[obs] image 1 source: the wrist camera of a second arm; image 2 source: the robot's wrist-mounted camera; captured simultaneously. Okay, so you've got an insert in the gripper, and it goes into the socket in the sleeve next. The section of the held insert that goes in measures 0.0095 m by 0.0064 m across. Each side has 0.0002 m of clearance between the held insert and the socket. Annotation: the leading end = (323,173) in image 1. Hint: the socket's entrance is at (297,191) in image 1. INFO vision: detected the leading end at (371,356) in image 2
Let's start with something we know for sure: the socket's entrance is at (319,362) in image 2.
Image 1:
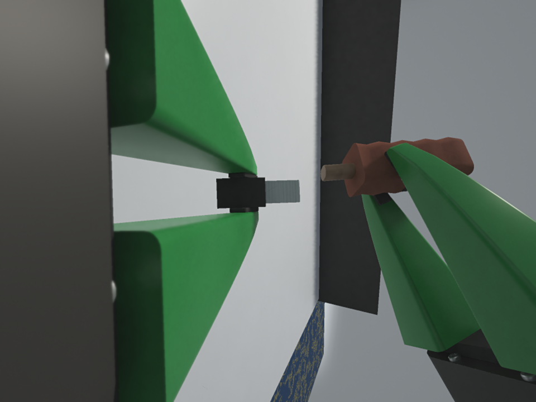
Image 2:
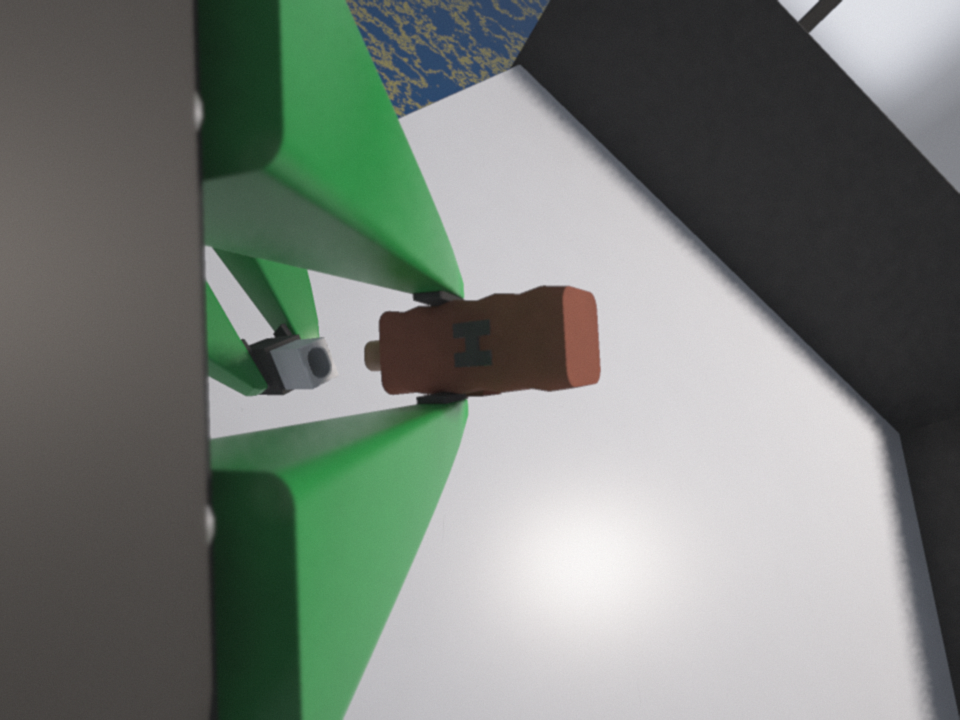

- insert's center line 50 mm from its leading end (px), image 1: (418,166)
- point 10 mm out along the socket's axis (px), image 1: (317,191)
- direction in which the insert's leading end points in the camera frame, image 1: [-0.99, 0.08, -0.09]
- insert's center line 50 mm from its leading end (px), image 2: (511,343)
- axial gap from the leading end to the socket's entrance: 14 mm
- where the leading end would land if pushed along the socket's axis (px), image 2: (343,357)
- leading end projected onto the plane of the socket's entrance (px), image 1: (295,174)

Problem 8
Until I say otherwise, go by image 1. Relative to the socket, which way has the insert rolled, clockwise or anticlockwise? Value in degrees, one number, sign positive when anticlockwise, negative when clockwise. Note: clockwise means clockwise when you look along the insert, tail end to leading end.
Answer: -22

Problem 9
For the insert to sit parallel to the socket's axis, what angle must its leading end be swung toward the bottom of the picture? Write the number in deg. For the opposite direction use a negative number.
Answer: -3

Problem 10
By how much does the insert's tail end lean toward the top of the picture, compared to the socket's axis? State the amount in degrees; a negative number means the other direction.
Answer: 3

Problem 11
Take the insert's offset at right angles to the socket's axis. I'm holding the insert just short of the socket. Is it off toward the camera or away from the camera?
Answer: It's off away from the camera.

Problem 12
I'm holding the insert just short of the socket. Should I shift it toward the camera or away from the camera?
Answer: I should shift it toward the camera.
